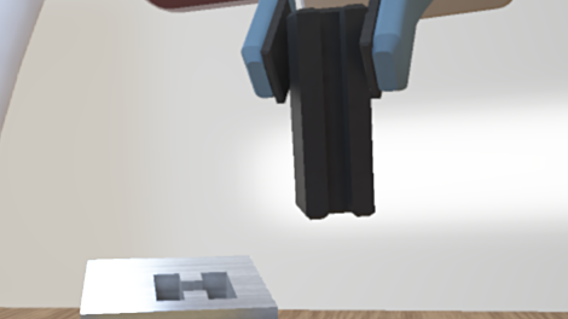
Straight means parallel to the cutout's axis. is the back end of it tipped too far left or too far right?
left
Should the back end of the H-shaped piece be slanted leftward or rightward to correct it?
It should be slanted rightward.
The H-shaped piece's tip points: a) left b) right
b
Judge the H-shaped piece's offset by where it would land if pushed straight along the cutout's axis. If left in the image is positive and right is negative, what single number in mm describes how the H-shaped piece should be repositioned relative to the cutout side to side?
+22.4 mm
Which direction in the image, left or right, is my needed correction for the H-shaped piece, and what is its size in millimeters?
Left, 22.4 mm
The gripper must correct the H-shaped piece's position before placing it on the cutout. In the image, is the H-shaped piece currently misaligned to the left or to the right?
To the right
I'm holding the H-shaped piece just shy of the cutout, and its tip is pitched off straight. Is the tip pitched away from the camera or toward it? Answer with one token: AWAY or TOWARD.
TOWARD
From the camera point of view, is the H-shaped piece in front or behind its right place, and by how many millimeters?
Behind, 20.7 mm
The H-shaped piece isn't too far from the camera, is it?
Yes, it is.
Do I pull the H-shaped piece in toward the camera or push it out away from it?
Pull it in toward the camera, 20.7 mm.
